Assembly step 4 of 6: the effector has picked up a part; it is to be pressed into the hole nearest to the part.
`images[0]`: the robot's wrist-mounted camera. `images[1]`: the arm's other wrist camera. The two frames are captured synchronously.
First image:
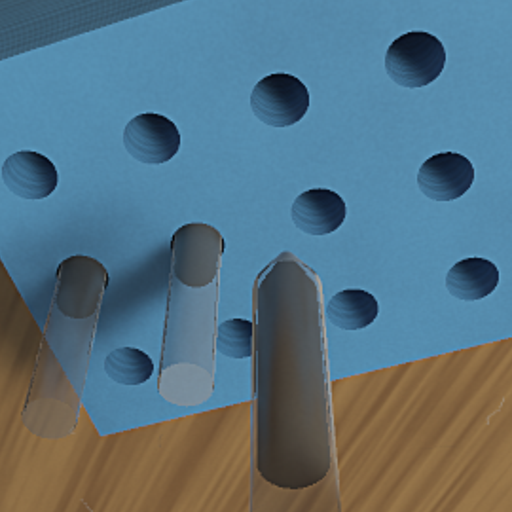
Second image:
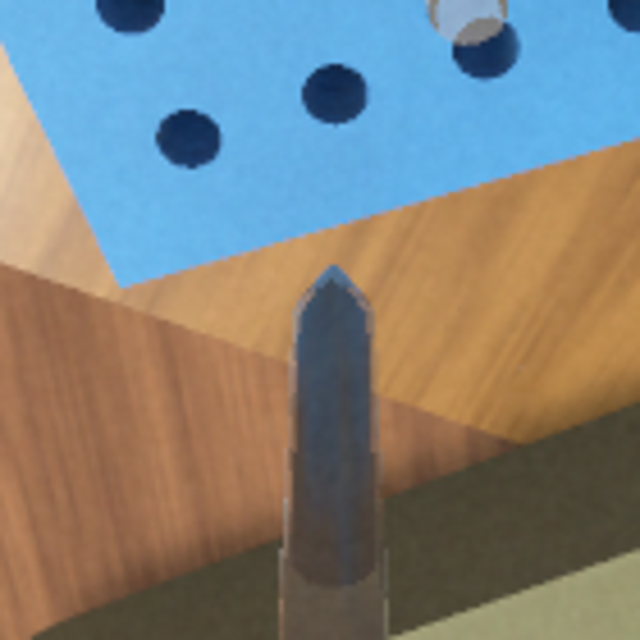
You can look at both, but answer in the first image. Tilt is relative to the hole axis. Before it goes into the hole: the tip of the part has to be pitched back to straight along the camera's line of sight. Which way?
Toward the lens
